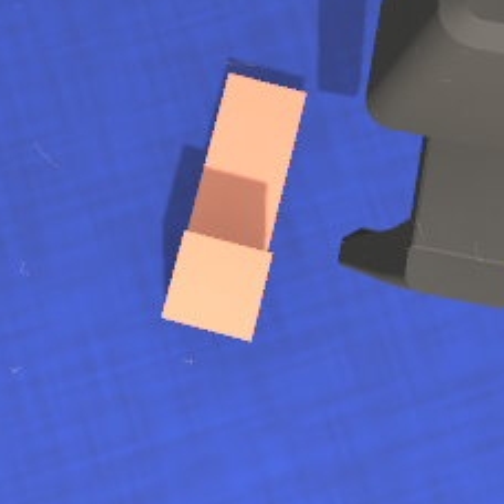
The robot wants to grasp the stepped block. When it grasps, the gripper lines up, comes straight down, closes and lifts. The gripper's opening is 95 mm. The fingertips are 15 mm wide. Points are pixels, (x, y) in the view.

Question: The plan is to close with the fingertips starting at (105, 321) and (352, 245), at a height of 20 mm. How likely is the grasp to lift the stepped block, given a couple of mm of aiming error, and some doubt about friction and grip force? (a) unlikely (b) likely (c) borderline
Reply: b
